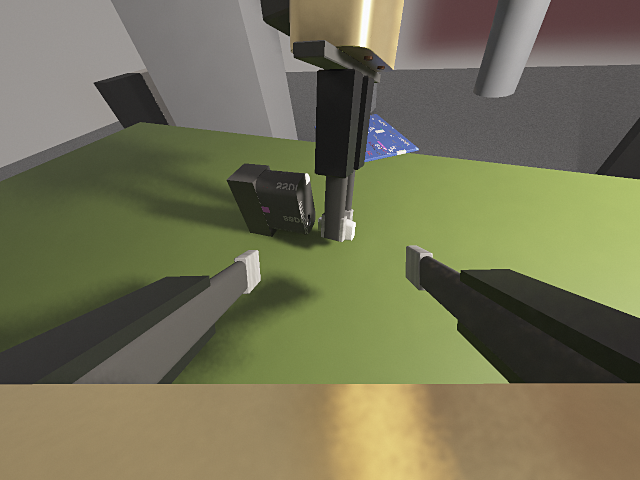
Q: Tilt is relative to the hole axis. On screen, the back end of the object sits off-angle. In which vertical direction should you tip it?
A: Up

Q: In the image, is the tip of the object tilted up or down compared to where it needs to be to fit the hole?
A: up

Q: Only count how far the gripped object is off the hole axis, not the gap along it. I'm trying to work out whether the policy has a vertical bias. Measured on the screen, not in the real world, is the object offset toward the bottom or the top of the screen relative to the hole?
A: Bottom
